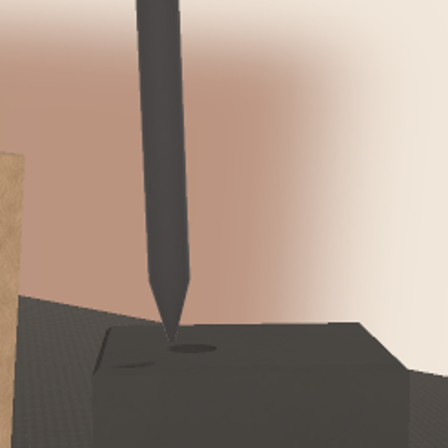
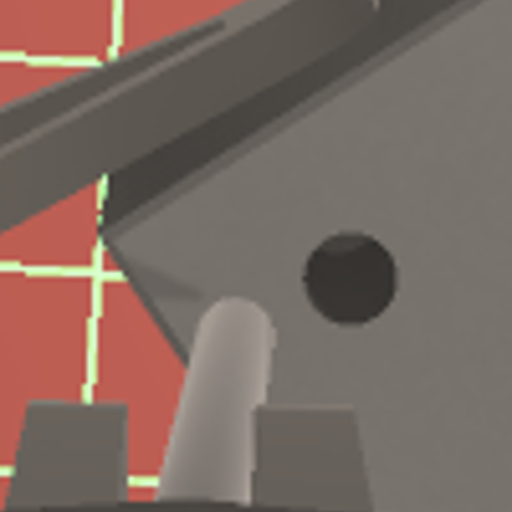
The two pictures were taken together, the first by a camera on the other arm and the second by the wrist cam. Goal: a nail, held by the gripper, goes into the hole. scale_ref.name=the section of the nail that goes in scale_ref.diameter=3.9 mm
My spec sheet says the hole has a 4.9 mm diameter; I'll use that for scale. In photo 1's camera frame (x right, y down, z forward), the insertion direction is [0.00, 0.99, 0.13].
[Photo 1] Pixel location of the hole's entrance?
(191, 348)
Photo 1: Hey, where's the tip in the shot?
(171, 341)
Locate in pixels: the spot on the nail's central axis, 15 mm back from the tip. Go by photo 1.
(165, 179)
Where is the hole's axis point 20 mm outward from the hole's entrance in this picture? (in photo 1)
(189, 142)
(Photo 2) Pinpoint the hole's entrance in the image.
(350, 279)
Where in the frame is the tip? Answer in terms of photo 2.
(240, 312)
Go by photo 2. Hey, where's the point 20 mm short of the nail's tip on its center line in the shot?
(222, 399)
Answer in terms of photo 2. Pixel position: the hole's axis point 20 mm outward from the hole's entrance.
(367, 363)
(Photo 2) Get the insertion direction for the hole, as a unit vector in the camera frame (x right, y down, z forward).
[0.00, -0.12, 0.99]
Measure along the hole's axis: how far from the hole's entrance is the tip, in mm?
1.7 mm
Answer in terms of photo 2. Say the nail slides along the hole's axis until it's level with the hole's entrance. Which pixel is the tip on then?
(239, 306)
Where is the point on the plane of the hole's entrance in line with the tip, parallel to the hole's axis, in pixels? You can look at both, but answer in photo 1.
(172, 359)
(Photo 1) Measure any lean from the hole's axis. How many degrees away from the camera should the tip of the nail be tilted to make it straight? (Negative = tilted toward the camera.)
-2°
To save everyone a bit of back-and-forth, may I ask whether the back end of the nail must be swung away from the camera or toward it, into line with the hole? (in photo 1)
Away
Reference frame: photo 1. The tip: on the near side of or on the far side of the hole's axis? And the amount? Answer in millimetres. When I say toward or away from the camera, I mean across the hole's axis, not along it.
Near side, 5.7 mm
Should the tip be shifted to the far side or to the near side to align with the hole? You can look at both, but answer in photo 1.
Far side
